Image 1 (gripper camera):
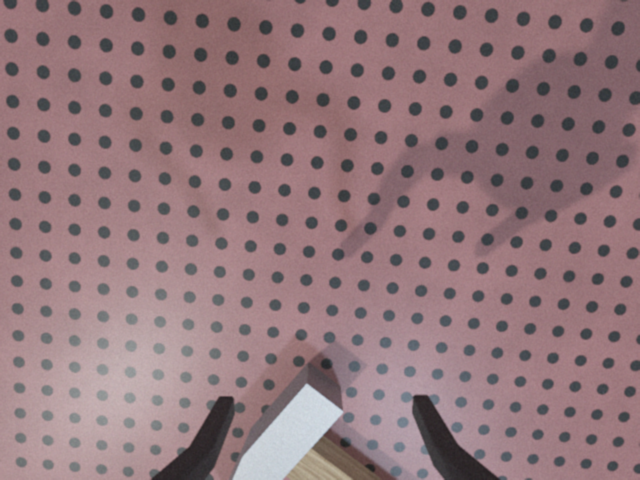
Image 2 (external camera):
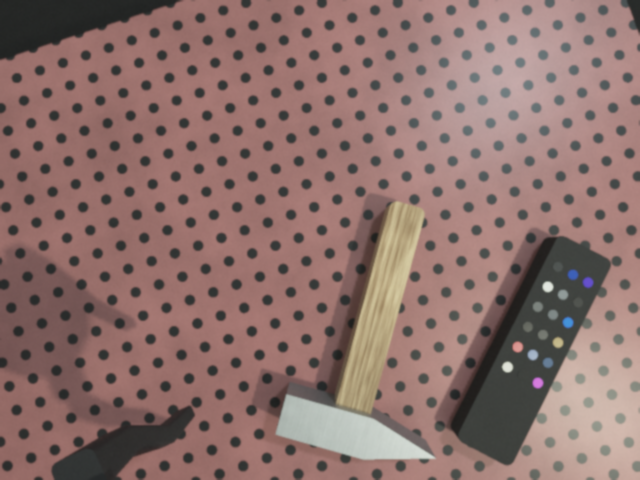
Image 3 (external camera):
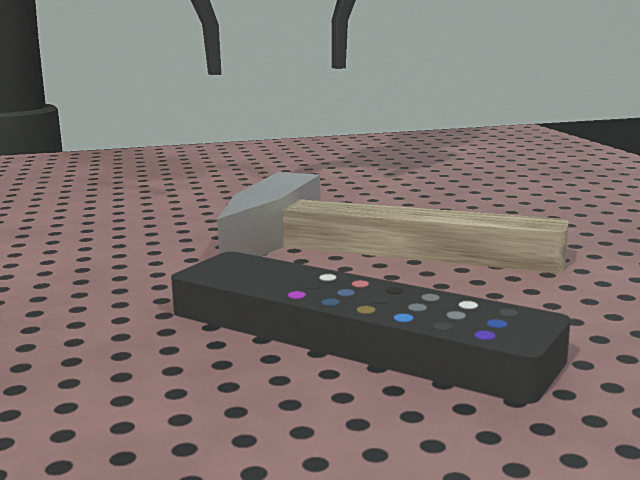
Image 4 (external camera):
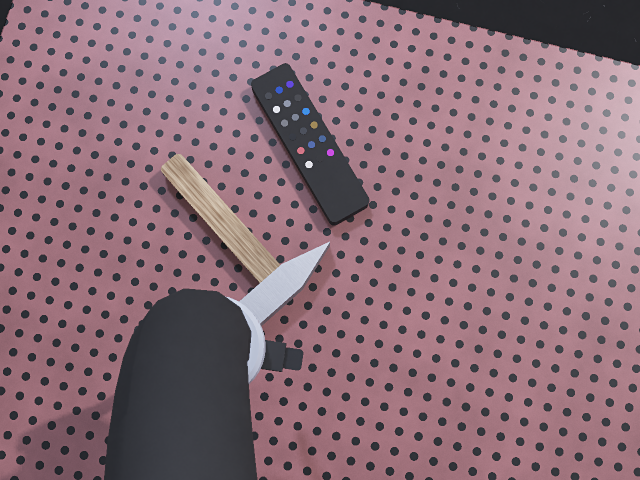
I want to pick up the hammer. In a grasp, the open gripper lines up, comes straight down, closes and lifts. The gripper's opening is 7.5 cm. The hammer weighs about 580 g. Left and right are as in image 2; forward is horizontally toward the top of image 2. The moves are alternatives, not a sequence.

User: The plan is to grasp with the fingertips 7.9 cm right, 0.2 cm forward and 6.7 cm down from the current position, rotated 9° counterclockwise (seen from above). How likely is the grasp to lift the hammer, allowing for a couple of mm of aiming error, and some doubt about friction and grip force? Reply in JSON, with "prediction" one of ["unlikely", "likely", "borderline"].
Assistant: {"prediction": "borderline"}

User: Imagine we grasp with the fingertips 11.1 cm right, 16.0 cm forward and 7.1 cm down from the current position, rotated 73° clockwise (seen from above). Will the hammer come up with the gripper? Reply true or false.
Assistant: false

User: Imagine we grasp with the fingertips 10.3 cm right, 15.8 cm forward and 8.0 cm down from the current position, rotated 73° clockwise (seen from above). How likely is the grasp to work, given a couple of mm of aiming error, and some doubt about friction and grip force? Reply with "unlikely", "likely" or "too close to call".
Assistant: unlikely

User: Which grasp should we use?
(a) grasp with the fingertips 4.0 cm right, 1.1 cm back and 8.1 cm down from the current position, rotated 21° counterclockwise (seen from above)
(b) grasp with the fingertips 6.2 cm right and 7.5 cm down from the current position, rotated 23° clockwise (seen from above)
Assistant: (b)

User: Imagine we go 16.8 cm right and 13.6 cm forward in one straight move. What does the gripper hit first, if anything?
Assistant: Nothing

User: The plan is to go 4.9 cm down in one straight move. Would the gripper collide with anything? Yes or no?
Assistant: No
